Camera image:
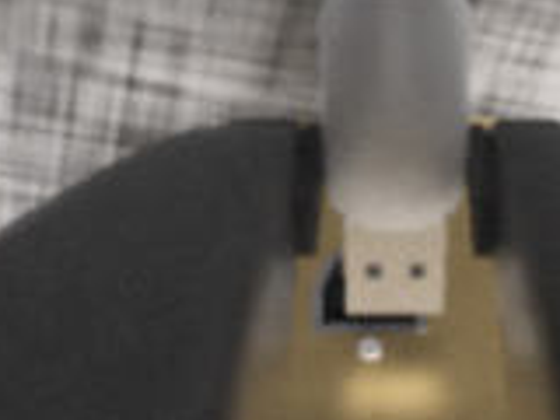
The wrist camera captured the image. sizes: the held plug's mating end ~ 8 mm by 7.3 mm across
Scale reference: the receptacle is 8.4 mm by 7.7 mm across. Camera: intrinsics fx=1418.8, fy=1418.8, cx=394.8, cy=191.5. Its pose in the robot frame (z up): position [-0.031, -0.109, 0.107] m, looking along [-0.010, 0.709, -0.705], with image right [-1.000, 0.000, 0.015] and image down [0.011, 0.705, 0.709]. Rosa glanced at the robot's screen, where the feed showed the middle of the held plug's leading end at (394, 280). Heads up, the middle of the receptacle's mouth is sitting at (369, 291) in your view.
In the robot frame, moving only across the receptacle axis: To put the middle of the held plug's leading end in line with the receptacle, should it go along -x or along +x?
+x
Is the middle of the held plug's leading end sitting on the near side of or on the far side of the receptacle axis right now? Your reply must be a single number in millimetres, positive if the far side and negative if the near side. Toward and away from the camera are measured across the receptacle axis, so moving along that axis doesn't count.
-2.6
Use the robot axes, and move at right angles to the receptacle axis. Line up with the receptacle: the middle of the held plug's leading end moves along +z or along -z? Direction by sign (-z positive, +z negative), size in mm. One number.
2.6
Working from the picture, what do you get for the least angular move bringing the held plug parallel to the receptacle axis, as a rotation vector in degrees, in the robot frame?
[3, 0, 0]
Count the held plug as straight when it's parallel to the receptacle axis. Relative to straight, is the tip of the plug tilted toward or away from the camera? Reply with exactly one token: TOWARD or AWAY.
AWAY
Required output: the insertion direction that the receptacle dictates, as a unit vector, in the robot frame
[0.00, 1.00, 0.00]
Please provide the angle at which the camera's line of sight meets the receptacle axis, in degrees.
40.9
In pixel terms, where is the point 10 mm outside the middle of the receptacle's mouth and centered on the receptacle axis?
(367, 213)
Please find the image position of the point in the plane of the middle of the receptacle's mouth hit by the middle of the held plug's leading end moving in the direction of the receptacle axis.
(394, 313)
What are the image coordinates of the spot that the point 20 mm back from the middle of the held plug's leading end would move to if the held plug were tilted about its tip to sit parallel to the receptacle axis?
(394, 105)
